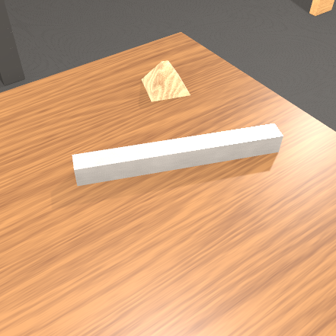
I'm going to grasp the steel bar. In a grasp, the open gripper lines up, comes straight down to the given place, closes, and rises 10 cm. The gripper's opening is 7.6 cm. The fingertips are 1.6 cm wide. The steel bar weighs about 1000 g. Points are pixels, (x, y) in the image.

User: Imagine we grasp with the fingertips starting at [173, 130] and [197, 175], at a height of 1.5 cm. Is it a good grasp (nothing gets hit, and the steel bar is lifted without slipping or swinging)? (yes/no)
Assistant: yes
